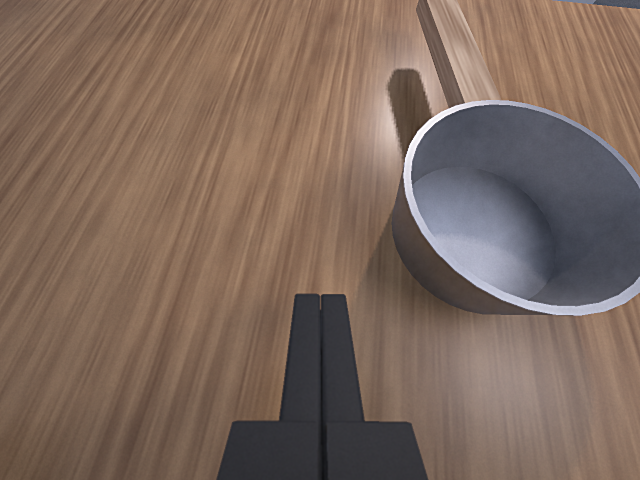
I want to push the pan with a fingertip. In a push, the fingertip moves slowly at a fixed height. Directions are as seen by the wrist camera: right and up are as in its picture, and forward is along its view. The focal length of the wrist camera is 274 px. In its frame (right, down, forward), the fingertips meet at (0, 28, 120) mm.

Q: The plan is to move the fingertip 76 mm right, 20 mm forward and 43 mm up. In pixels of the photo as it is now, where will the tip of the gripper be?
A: (467, 209)

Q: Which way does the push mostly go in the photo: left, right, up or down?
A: right

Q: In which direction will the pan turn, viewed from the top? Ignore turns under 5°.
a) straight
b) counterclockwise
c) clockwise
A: a
